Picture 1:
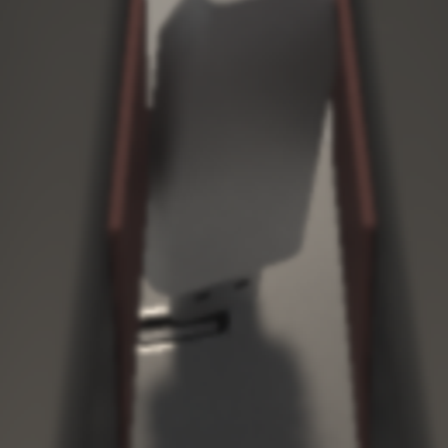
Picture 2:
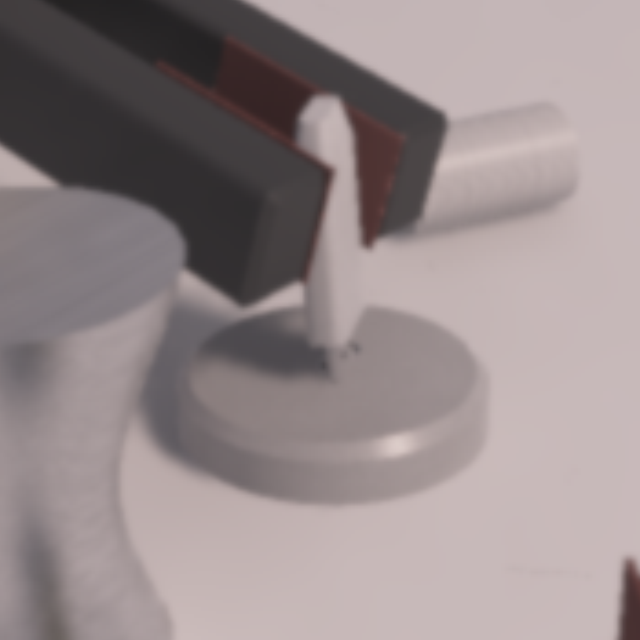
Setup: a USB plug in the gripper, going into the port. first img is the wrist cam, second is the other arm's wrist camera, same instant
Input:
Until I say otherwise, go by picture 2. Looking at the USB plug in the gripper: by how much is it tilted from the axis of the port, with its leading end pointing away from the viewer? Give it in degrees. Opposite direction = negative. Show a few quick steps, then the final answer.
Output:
If it were straight, the USB plug would be seen about 61° from end-on
It's seen about 60° from end-on
Its top leans 61 - 60 = 1° toward the viewer, so its leading end points away from the viewer
Answer: 1

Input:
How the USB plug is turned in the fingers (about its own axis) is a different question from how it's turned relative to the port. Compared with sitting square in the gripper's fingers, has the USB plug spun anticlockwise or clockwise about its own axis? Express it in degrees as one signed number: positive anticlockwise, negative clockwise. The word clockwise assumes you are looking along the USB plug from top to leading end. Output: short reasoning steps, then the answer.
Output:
Across its leading end, its midline runs from x=332, y=367 to x=348, y=368
Square in the fingers, that would run from x=333, y=365 to x=347, y=370
So it's rolled about 22° anticlockwise
Answer: 22

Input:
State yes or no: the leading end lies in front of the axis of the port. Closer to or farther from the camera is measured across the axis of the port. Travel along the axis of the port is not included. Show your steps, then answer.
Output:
Picture 2: leading end at x=340, y=367, port at x=340, y=357
Picture 1: leading end at x=213, y=300, port at x=179, y=326
Let g be the gap along the axis, d the offset away from picture 2's camera, and s the offset to the right in picture 2
s ≈ 0.1 mm
In picture 2 it looks -1.5 mm out along the axis: 0.88 g + 0.48 d = -1.5
In picture 1 it looks 2.1 mm out along the axis: 0.55 g - 0.51 d + 0.66 s = 2.1
Solving: g = 0.3 mm, d = -3.7 mm
Answer: Yes

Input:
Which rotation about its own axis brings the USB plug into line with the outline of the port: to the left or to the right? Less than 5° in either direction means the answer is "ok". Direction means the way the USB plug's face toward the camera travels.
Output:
Left
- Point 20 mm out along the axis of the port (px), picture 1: x=181, y=174
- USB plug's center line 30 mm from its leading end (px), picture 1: x=245, y=73
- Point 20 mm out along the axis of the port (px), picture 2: x=338, y=234
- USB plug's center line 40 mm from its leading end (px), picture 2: x=319, y=115
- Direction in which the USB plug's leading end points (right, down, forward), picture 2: [0.11, 0.89, 0.44]
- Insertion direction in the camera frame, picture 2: [0.05, 0.91, 0.42]
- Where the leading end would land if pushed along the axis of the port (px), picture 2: x=340, y=369
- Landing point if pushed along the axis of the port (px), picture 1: x=213, y=302
